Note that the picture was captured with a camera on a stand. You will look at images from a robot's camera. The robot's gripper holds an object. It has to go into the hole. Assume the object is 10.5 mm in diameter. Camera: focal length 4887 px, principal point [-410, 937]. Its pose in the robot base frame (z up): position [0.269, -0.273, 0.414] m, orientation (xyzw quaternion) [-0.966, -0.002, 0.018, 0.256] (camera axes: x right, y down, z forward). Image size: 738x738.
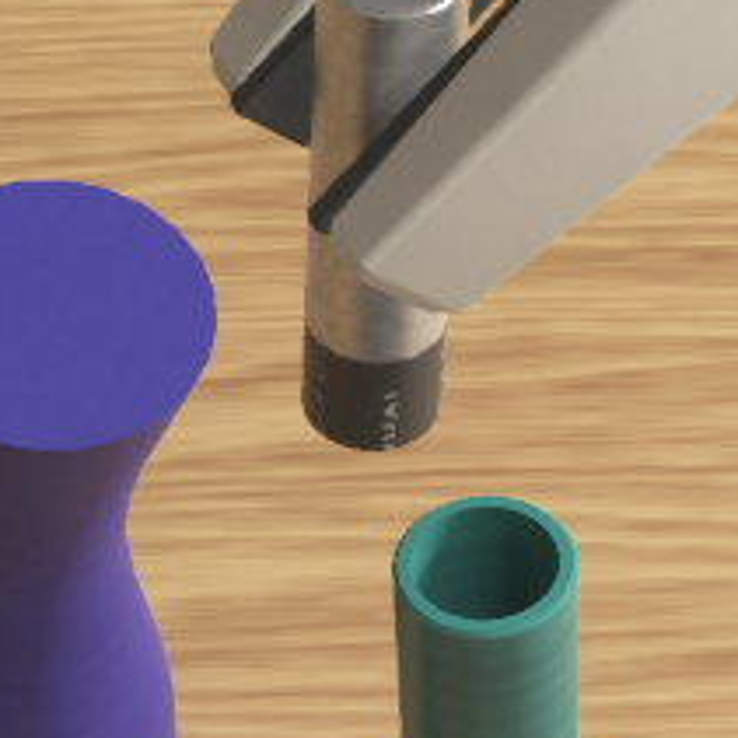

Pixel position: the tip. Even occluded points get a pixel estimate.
[371, 402]

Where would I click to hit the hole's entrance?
[485, 562]

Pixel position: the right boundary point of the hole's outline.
[559, 558]

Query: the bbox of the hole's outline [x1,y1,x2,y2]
[411, 506, 559, 620]

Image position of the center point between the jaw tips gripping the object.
[321, 189]

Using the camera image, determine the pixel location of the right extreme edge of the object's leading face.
[439, 402]

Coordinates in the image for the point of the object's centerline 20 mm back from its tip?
[381, 213]

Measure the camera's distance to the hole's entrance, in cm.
39.2 cm

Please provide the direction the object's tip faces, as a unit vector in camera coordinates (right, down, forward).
[0.09, 0.60, 0.80]

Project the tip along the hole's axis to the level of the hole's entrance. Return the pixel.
[381, 577]

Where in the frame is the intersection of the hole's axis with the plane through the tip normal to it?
[480, 387]

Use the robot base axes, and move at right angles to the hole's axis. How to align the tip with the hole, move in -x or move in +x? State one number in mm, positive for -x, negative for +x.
-8

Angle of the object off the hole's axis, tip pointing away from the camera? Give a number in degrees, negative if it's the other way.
-2

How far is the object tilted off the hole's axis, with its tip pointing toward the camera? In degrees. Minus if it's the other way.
2

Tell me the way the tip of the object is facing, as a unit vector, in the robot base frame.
[0.06, -0.12, -0.99]

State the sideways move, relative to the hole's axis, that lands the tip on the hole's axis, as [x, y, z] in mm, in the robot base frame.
[8.1, 0.6, 1.0]

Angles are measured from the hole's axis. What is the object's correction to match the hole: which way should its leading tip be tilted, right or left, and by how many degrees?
Right, 4 degrees

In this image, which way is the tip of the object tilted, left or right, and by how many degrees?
Left, 4 degrees

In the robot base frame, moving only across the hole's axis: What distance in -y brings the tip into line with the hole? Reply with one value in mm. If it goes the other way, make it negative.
-1

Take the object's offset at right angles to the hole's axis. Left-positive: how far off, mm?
8 mm

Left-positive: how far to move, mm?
-8 mm
